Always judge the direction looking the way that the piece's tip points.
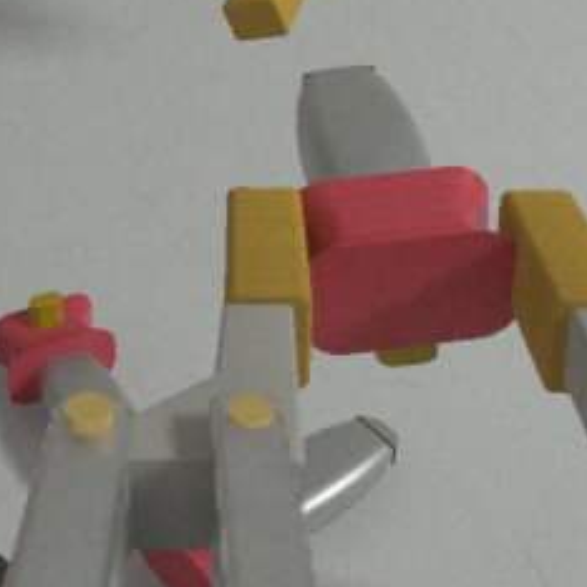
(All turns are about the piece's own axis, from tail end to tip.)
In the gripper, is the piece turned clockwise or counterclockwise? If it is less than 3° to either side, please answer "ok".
counterclockwise

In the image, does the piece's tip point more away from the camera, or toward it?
away

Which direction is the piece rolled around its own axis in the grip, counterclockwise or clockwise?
counterclockwise
